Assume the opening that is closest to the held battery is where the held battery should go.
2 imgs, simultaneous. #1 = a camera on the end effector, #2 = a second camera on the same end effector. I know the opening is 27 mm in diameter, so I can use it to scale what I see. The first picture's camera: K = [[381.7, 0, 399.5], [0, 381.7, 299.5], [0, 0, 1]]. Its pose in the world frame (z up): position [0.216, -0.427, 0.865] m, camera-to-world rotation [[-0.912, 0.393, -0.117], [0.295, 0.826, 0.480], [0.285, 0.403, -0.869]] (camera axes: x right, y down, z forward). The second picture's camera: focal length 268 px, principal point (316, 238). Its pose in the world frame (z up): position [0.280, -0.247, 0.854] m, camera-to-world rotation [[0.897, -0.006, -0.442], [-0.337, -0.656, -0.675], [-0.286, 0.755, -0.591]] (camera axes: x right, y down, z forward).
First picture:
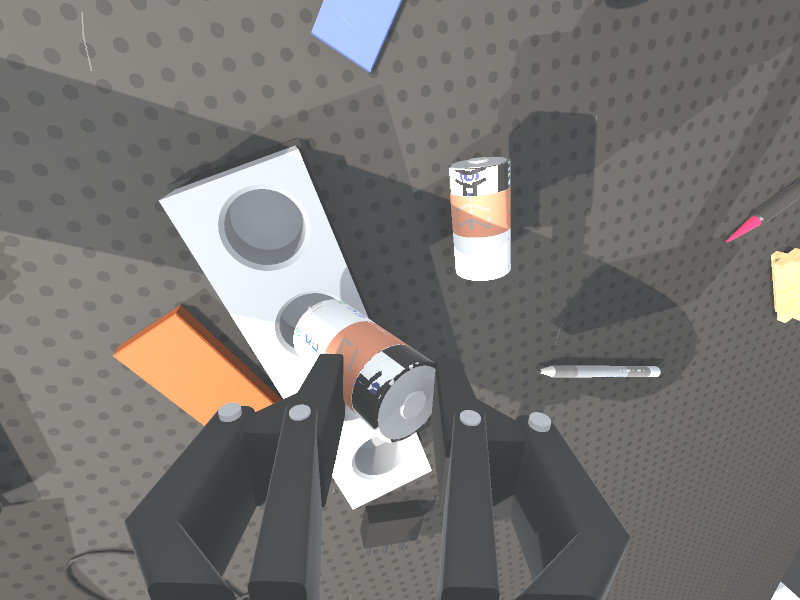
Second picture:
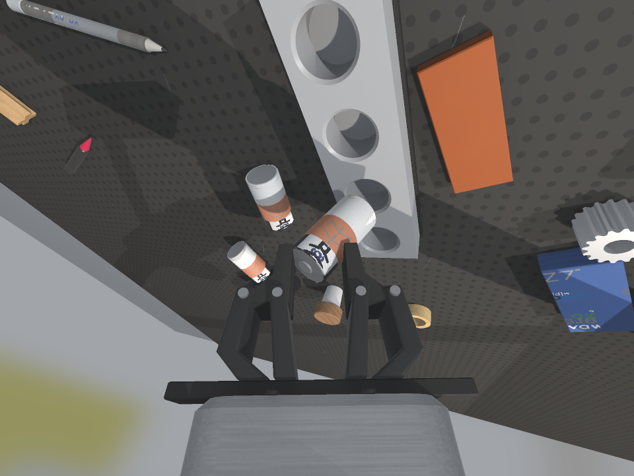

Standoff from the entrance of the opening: 11 mm
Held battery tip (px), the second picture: (357, 212)
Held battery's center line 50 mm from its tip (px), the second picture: (305, 265)
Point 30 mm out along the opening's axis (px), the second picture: (357, 233)
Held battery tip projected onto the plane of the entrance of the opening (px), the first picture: (322, 318)
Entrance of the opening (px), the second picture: (366, 197)
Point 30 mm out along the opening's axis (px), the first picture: (322, 367)
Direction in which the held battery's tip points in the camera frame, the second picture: [0.62, -0.61, 0.48]
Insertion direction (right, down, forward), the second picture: [0.29, -0.75, 0.59]
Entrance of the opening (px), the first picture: (314, 325)
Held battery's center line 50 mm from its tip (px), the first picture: (411, 403)
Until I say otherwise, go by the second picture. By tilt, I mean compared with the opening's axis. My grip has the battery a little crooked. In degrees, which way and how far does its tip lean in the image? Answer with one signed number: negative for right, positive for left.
-22°
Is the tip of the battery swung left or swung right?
It's swung right.
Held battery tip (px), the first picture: (325, 331)
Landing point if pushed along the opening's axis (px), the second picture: (361, 200)
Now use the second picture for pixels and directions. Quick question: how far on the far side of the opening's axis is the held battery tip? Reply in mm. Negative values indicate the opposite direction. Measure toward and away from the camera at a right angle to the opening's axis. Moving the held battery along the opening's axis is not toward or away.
3
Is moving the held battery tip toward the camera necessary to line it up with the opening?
Yes
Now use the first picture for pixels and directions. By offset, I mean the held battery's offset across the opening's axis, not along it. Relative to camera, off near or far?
Near
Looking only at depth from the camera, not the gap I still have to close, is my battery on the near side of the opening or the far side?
It's on the near side.
